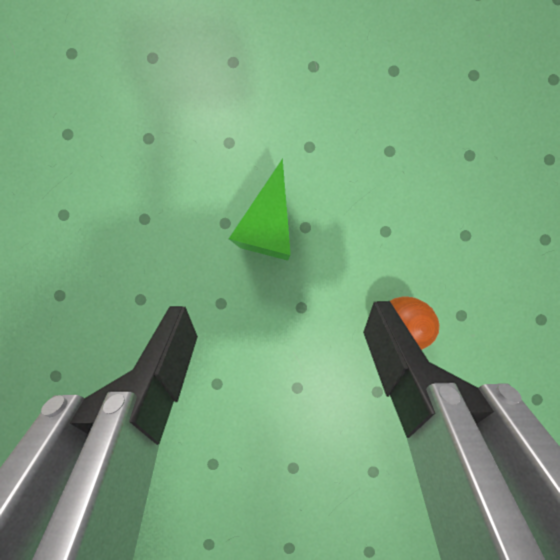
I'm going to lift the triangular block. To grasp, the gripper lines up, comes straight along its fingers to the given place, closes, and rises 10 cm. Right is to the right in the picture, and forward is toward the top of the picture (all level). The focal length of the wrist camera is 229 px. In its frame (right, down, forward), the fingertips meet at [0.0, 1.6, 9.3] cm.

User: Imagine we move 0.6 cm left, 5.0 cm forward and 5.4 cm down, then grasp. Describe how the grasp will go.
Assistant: It's held firmly, and lifts cleanly.

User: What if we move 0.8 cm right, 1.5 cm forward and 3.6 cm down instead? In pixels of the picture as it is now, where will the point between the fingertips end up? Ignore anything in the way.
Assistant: [294, 282]

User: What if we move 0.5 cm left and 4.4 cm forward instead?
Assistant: [267, 210]
